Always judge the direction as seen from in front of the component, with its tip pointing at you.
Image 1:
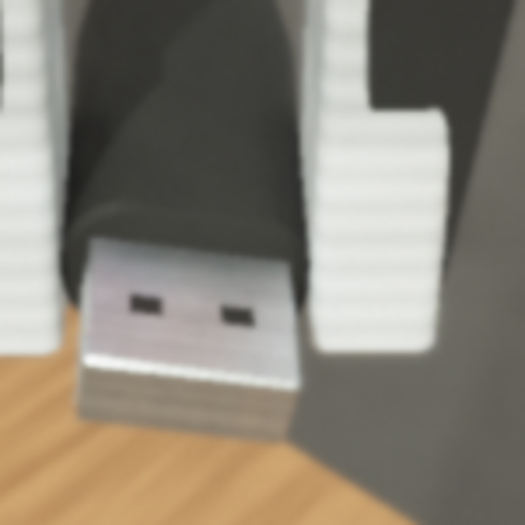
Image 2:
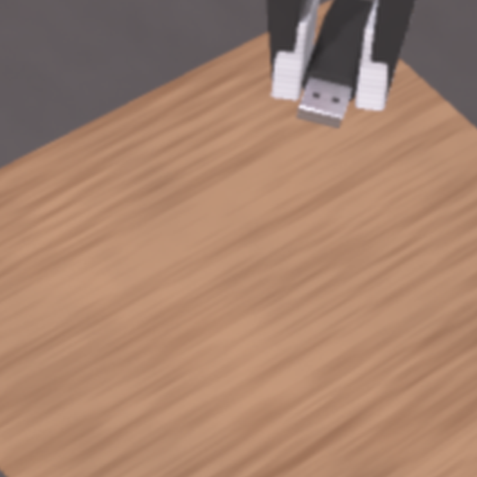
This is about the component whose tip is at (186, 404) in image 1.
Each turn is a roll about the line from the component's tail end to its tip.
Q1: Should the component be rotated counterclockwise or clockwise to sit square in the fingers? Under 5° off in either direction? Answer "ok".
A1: Counterclockwise
